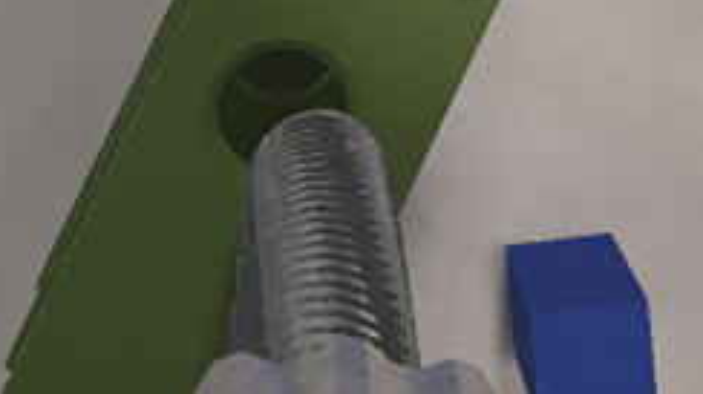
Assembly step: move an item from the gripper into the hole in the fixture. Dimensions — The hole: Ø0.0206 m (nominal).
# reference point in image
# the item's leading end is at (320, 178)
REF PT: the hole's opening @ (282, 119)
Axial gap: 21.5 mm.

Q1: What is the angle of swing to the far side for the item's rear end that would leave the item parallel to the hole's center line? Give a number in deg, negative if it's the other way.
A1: 1

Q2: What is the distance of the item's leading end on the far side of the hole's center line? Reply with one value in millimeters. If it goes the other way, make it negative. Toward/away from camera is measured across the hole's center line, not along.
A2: 2
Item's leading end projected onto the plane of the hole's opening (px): (317, 128)

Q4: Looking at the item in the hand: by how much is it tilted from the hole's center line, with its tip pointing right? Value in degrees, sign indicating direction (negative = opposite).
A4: 1
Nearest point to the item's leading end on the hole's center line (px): (282, 169)
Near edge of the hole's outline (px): (280, 52)
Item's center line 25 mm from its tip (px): (321, 246)
